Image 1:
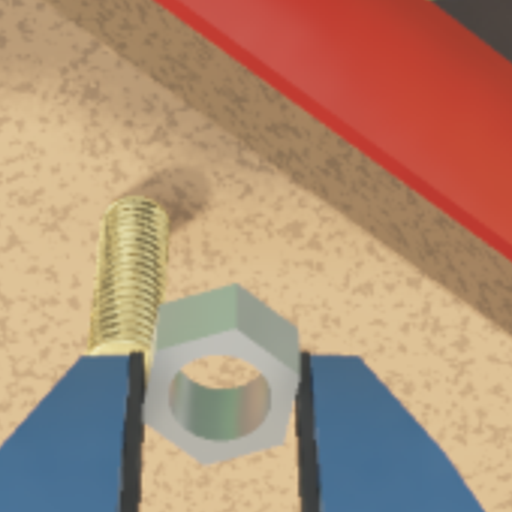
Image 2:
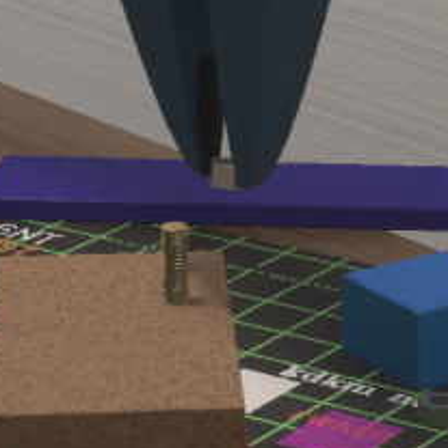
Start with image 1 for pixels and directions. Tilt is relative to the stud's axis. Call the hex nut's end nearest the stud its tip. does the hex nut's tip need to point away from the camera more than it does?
no
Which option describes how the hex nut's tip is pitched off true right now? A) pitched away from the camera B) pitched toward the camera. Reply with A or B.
A
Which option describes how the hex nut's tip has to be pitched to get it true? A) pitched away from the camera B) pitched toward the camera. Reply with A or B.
B
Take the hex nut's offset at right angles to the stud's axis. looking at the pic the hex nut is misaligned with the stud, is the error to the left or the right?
to the right
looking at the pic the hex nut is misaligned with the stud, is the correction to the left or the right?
to the left
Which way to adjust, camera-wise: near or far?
Far.
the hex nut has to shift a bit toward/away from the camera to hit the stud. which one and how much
away, 10.8 mm
